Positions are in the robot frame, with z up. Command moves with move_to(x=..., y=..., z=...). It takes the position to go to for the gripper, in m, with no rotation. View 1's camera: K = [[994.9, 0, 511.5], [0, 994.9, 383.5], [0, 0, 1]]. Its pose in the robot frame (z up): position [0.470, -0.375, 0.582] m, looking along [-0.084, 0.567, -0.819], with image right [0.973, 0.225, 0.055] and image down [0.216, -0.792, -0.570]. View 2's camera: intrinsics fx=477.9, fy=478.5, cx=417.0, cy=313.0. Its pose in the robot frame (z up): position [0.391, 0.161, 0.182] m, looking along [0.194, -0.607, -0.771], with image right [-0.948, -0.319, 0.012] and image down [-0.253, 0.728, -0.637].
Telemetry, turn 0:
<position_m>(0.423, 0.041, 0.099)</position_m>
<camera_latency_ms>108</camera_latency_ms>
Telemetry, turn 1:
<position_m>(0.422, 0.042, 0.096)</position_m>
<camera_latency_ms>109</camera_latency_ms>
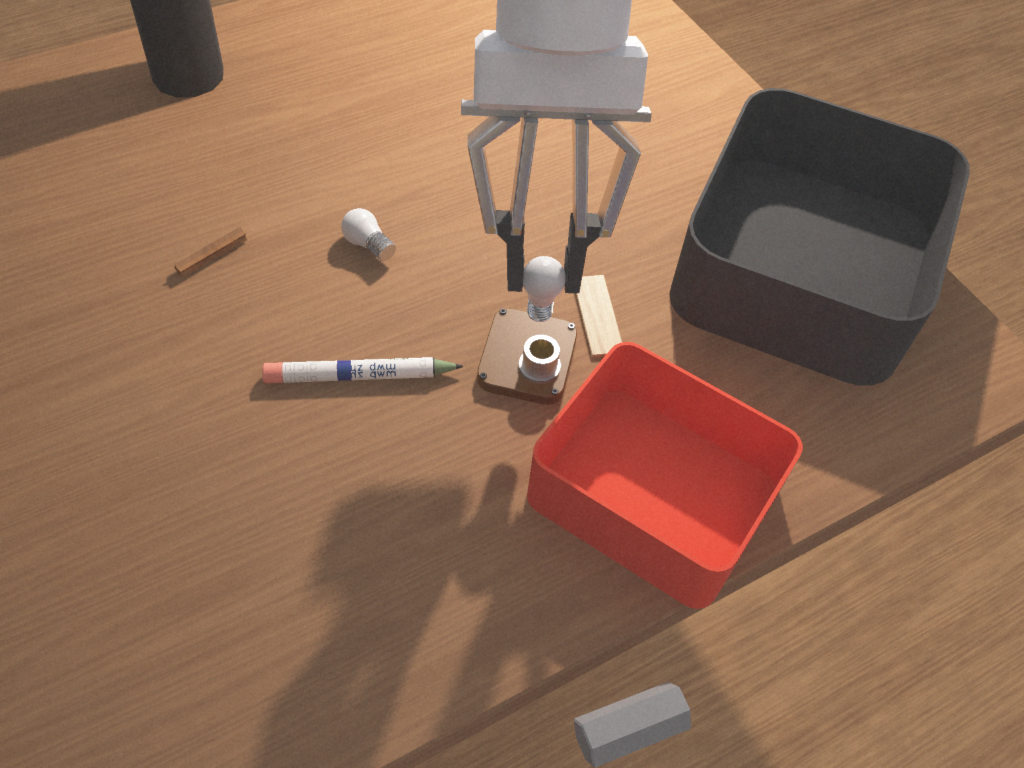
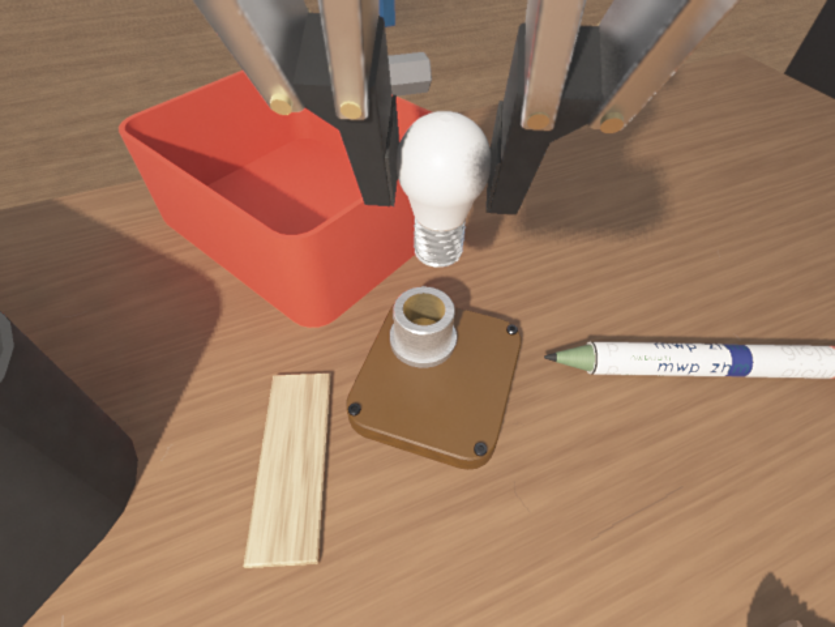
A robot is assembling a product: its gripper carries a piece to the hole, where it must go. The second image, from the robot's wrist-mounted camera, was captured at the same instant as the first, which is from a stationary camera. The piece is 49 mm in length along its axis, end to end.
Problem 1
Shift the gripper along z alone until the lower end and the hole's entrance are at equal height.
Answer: move_to(x=0.422, y=0.042, z=0.061)
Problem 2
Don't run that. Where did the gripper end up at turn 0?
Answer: (0.423, 0.041, 0.099)
